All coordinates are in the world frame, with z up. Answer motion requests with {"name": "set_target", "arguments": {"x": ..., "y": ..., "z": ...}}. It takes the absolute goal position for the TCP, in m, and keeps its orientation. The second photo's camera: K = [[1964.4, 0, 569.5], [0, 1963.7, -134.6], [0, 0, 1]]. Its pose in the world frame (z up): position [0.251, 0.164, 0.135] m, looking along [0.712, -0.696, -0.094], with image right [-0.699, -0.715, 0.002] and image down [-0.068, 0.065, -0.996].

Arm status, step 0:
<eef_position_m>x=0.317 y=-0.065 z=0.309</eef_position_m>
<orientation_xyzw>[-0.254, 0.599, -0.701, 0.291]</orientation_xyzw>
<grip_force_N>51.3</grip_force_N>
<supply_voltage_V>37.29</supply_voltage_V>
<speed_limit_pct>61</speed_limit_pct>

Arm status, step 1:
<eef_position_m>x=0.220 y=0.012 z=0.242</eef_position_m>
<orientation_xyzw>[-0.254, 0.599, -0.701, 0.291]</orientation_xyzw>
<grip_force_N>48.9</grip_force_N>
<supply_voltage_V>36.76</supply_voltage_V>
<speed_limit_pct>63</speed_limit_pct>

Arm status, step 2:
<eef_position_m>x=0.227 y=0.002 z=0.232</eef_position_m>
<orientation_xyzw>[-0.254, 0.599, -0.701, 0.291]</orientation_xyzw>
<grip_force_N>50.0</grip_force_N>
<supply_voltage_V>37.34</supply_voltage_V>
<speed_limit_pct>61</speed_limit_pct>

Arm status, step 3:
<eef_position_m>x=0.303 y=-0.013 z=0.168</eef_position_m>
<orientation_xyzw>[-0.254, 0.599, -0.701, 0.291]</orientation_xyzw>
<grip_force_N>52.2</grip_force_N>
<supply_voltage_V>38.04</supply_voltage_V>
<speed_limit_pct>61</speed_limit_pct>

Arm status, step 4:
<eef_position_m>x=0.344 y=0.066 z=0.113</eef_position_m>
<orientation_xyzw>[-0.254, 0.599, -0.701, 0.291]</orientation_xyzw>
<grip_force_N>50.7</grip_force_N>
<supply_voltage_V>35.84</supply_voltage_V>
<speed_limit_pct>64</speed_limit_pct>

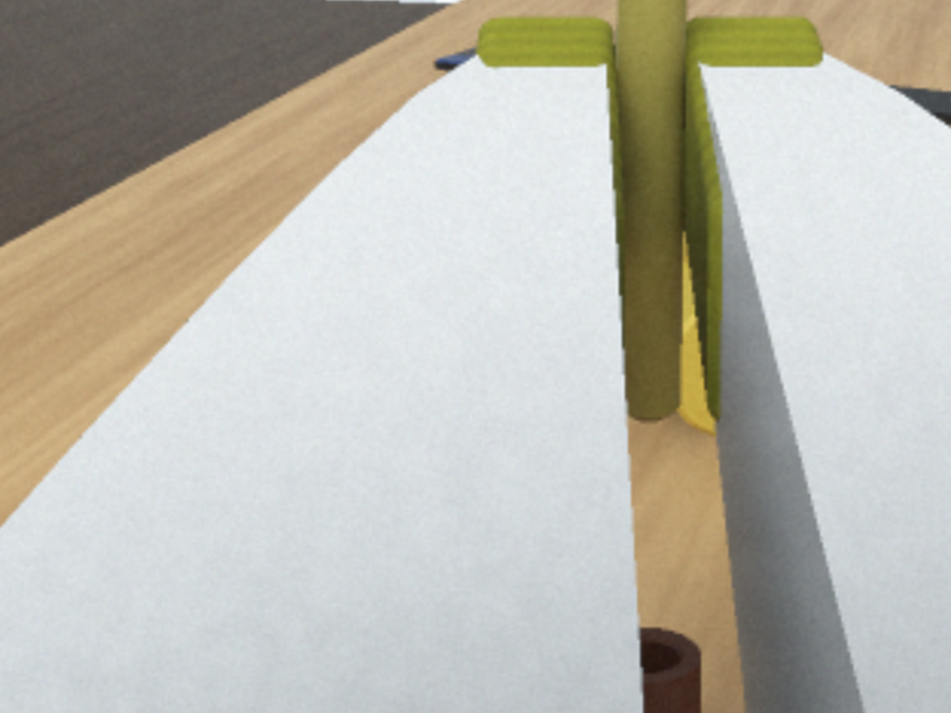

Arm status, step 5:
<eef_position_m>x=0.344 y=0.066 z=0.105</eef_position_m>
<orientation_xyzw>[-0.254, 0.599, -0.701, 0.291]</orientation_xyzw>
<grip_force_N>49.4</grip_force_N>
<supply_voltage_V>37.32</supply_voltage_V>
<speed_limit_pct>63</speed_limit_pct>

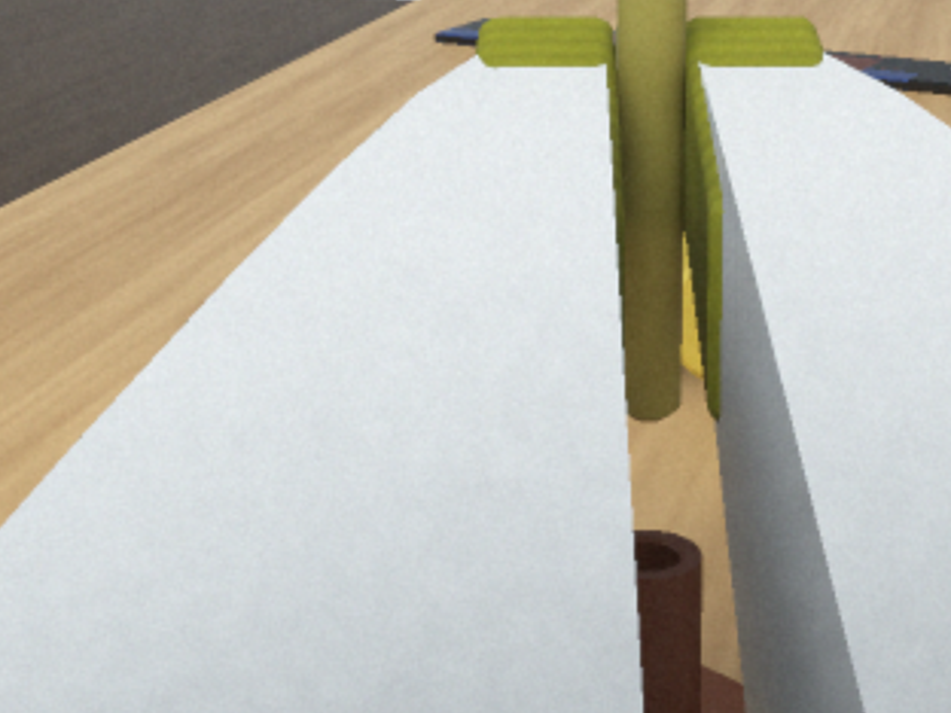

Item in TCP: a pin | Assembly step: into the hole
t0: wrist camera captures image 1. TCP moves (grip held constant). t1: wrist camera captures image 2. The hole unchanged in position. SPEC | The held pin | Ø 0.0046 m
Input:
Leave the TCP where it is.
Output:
{"name": "set_target", "arguments": {"x": 0.344, "y": 0.066, "z": 0.105}}
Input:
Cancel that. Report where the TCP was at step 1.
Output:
x=0.220 y=0.012 z=0.242
